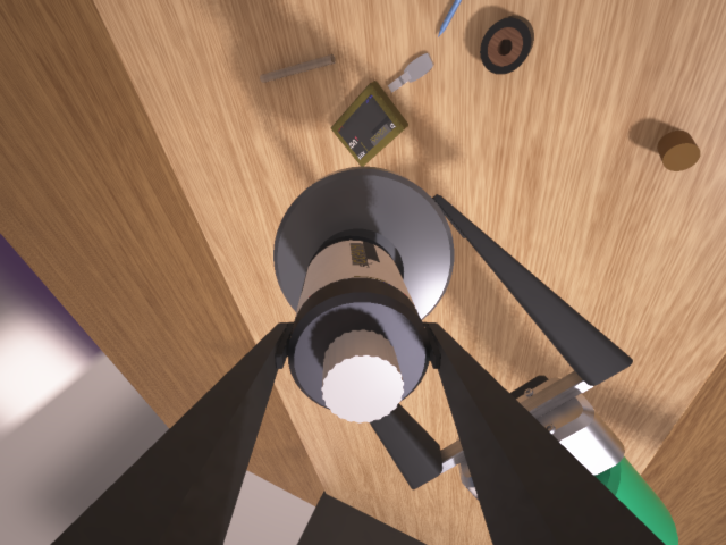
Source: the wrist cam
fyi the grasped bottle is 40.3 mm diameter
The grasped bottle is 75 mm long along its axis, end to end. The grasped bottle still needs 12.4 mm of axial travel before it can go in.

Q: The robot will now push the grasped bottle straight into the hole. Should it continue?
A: Not yet. Swing the grasped bottle's rear end 3 deg to the left, pivoting on its leading end. Move the grasped bottle 2.6 mm to the right and 2.5 mm further from the camera. Then guide it straight in.
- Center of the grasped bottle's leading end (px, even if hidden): (351, 278)
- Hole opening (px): (357, 274)
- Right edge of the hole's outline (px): (403, 275)
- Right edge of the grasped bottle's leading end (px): (392, 279)
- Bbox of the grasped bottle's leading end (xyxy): [310, 239, 392, 315]
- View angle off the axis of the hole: 21 deg
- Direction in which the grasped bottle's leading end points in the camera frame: [-0.05, -0.36, 0.93]
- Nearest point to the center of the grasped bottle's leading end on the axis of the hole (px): (357, 284)
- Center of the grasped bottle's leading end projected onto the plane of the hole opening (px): (352, 269)
